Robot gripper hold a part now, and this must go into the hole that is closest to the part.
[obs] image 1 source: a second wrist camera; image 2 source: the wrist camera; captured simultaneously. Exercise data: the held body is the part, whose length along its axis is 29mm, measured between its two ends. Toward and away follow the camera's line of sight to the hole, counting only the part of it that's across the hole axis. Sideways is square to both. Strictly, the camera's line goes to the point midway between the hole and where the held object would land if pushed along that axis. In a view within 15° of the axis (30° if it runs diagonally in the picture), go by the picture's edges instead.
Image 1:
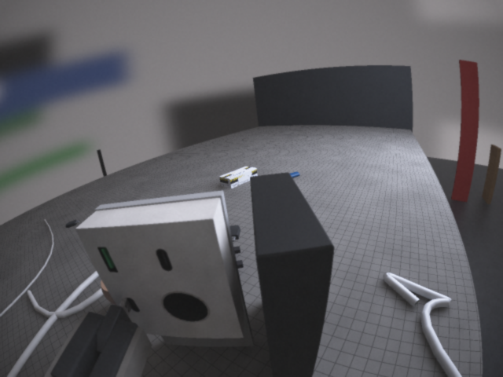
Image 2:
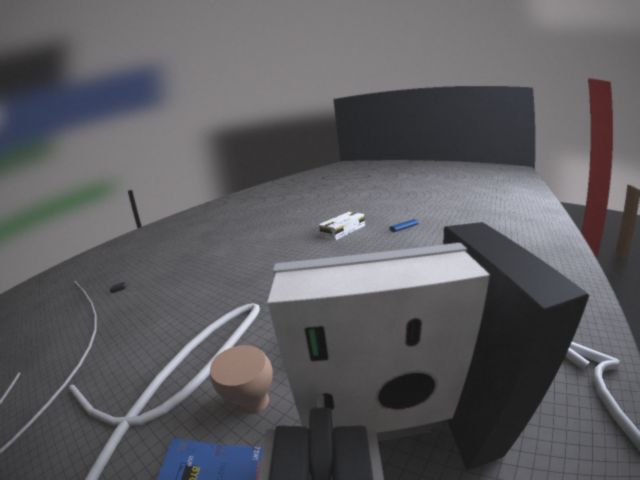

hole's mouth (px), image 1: [132, 305]
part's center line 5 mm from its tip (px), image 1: [123, 311]
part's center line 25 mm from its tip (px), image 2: [321, 471]
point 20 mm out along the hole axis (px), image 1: [116, 339]
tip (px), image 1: [127, 302]
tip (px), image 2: [320, 400]
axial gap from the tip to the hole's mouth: 0.4 mm
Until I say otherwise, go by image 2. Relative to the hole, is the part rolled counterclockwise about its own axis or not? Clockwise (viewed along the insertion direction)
no
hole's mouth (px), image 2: [327, 402]
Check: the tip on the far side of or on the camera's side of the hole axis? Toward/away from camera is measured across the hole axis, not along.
camera's side
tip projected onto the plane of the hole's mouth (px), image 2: [320, 399]
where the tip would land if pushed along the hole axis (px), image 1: [127, 302]
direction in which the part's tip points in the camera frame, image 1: [-0.01, -0.44, 0.90]
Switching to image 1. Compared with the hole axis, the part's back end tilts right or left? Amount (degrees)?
right, 3°
